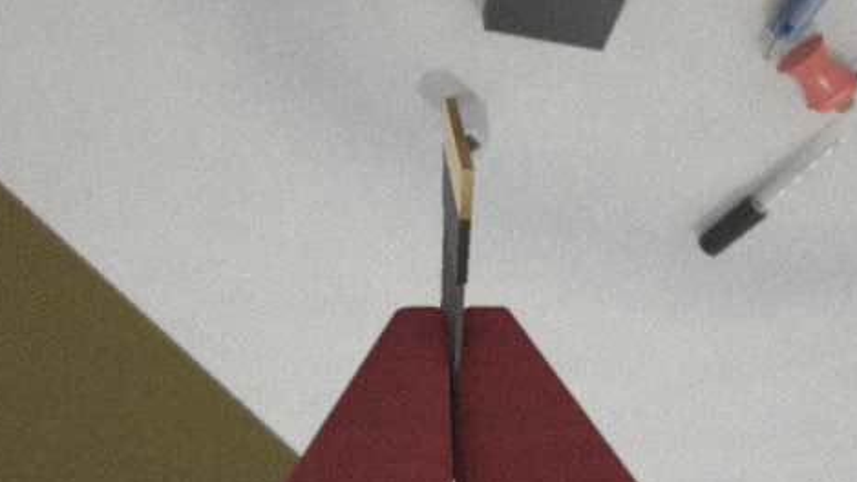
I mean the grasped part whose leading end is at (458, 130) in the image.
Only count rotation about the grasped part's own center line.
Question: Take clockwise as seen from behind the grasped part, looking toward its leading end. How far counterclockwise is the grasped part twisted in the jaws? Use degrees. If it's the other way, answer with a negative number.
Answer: -3
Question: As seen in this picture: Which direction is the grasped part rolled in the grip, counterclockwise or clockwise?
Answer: Counterclockwise
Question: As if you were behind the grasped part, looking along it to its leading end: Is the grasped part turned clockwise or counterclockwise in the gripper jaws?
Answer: Clockwise
